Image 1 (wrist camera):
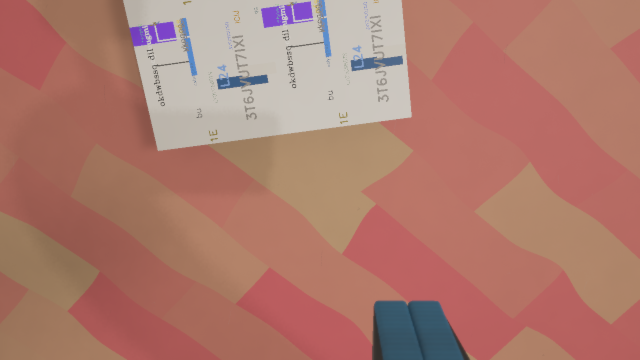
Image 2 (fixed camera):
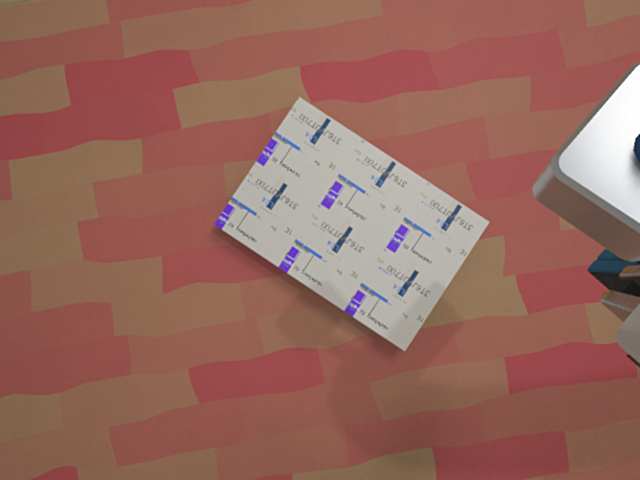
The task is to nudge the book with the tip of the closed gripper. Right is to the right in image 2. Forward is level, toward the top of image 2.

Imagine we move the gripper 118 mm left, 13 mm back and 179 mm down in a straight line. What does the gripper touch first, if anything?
The book
